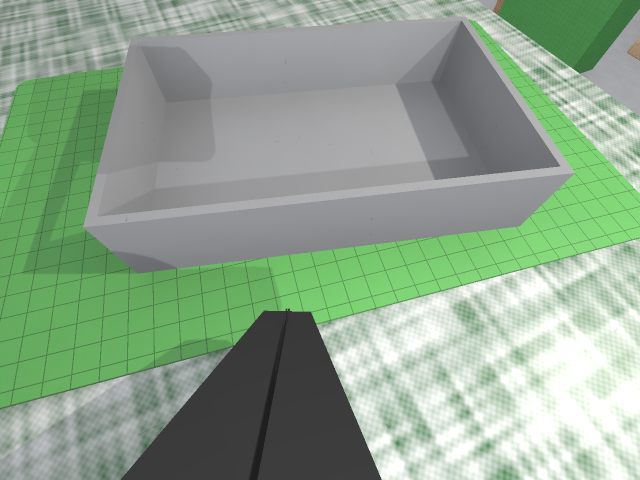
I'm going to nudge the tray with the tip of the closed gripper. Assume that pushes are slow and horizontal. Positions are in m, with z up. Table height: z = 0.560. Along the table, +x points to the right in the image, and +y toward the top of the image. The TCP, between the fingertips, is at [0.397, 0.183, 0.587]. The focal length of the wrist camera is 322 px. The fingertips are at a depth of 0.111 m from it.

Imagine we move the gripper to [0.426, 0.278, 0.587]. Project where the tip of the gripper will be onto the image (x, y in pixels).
[355, 131]

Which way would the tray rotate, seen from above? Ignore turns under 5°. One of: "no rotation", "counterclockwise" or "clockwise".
counterclockwise
